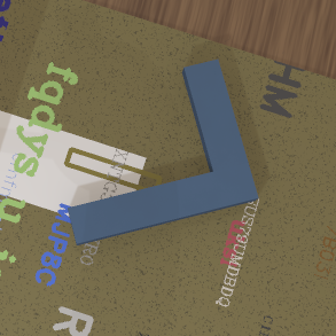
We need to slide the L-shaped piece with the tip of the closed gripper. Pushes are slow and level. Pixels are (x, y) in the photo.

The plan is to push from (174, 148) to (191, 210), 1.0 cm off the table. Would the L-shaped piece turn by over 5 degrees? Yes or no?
No
